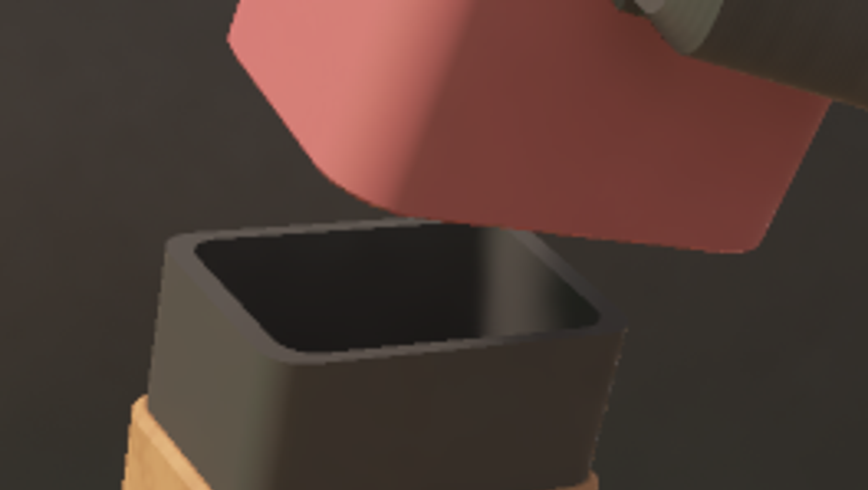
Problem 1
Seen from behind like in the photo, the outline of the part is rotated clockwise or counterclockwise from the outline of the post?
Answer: clockwise
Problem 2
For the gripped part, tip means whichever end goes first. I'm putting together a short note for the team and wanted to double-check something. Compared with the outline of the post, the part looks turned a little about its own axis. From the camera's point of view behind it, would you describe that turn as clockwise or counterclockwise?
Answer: Clockwise
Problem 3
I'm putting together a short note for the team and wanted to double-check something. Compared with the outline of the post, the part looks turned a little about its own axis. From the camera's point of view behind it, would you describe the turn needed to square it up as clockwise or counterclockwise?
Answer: Counterclockwise
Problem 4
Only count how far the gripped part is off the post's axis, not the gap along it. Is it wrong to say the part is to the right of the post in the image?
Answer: No
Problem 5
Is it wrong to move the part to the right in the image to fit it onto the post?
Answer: Yes
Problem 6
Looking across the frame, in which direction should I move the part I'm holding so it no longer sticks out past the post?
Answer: To the left.
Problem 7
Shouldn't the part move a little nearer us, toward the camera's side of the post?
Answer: No
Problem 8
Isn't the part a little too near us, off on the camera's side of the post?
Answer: Yes
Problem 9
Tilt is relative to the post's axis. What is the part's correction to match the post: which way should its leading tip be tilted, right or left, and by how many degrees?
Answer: Right, 10 degrees
